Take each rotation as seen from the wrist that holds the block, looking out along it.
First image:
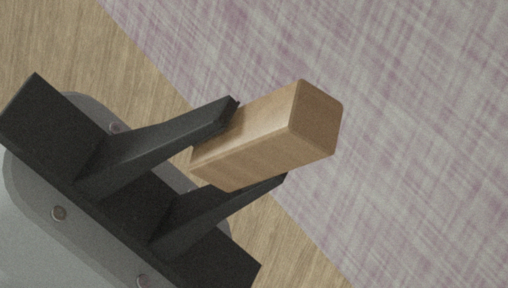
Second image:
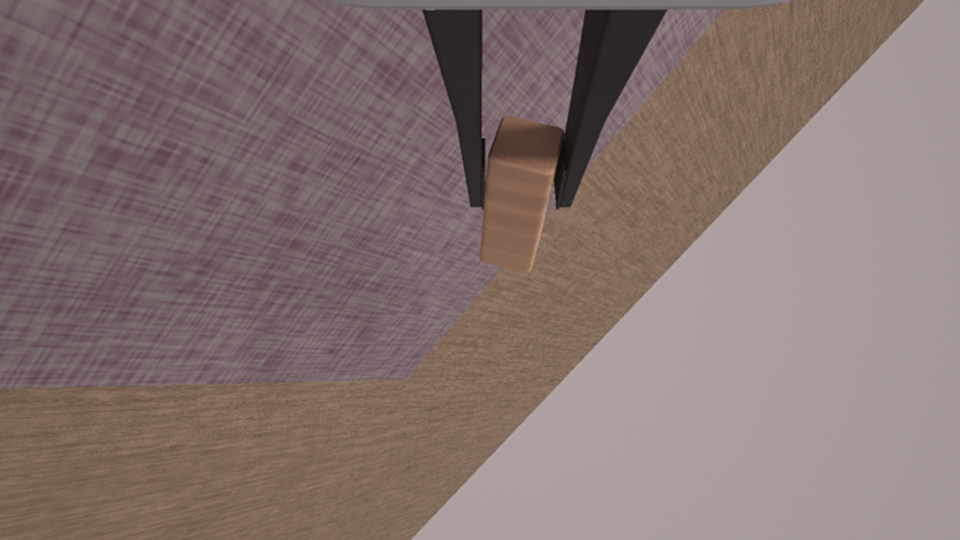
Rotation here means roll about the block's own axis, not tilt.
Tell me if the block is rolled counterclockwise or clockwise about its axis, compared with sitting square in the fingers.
clockwise
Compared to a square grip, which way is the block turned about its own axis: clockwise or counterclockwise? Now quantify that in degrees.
16° clockwise
